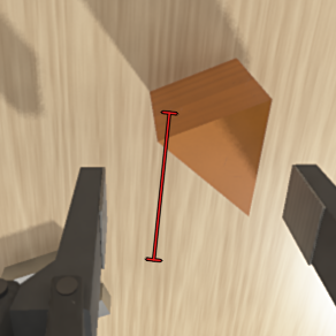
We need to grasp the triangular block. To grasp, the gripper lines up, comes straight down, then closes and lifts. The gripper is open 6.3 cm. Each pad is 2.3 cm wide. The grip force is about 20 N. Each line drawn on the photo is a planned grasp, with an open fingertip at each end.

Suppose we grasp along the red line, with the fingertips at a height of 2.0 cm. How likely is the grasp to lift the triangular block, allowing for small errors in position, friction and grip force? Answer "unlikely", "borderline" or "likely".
unlikely
